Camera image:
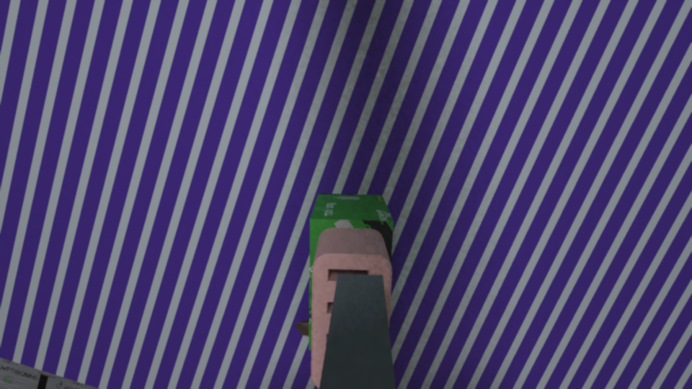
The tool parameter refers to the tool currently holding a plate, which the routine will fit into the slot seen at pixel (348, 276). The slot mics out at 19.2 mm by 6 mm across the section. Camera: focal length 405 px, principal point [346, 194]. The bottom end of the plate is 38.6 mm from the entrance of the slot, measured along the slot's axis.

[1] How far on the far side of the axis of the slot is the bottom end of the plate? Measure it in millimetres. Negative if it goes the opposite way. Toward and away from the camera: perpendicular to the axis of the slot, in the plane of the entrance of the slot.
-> -15
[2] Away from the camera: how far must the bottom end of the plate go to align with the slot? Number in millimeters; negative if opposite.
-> +15
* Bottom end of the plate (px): [360, 278]
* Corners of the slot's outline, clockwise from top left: [328, 269], [368, 270], [368, 282], [327, 281]
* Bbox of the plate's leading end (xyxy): [337, 274, 382, 283]
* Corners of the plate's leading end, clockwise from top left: [337, 274], [382, 274], [382, 283], [337, 282]
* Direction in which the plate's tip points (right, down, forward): [0.04, -0.20, 0.98]
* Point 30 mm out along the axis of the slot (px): [348, 305]
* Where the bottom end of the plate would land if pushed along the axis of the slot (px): [357, 245]
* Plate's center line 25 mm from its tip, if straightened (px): [362, 311]
